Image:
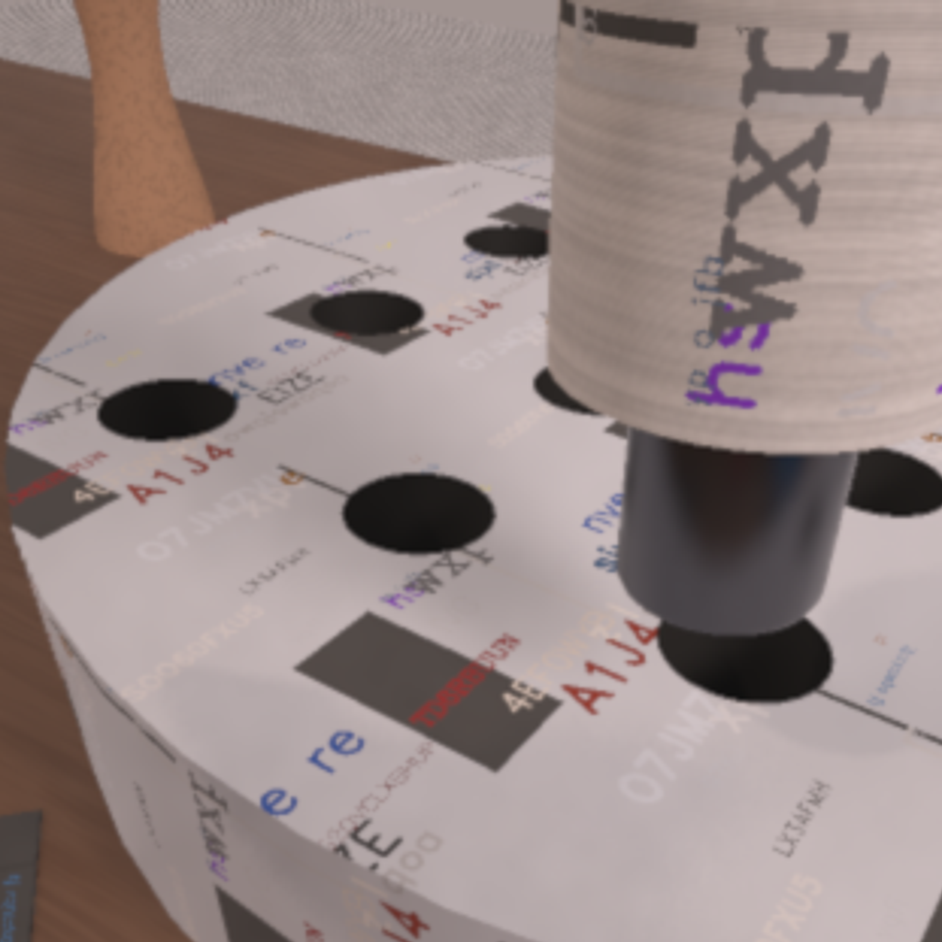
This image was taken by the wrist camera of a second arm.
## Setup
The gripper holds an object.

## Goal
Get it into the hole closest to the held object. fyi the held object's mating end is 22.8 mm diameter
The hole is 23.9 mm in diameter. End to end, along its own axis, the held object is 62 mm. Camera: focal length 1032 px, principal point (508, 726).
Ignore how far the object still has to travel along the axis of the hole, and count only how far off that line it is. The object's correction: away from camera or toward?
Away from the camera.
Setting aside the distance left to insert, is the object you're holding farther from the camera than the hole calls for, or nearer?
Nearer
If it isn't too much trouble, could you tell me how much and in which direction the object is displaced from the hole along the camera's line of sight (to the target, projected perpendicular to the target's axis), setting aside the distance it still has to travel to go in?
17.0 mm toward the camera
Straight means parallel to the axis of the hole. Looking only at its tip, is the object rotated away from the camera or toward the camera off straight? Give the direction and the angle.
Toward the camera, 2°
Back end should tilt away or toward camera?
toward
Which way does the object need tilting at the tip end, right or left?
Left
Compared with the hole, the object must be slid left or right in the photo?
Right
